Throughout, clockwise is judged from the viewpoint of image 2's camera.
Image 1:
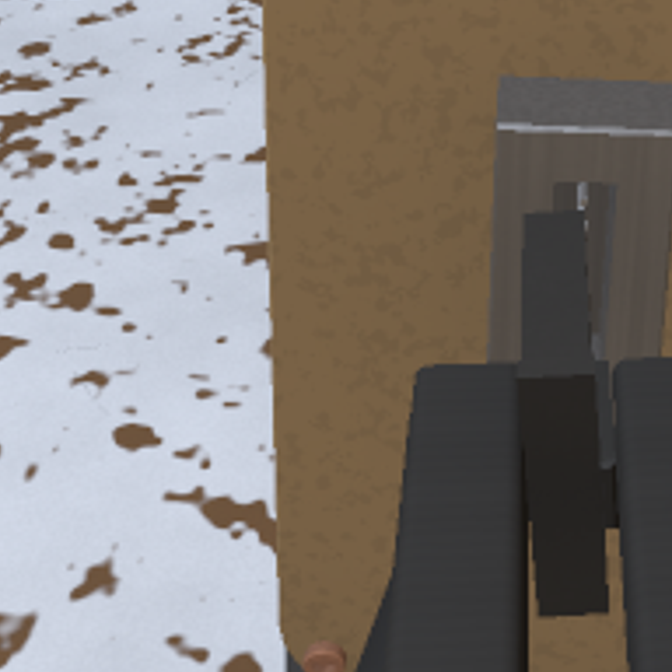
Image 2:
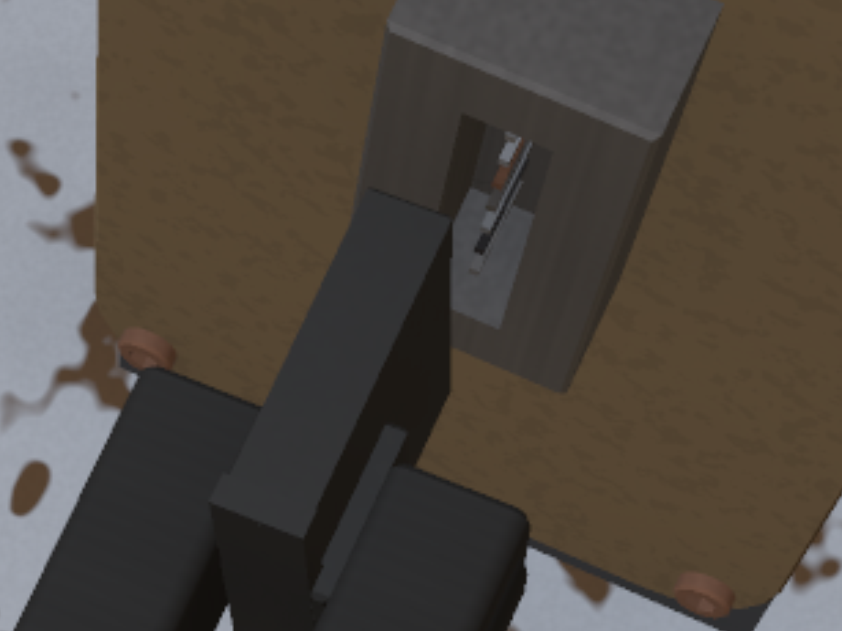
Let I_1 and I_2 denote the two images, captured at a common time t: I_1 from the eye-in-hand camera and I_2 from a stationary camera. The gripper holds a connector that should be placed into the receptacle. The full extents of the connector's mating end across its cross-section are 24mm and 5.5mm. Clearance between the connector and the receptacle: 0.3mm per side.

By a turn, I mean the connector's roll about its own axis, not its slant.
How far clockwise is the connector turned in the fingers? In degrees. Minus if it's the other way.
-2

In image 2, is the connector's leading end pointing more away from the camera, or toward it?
away
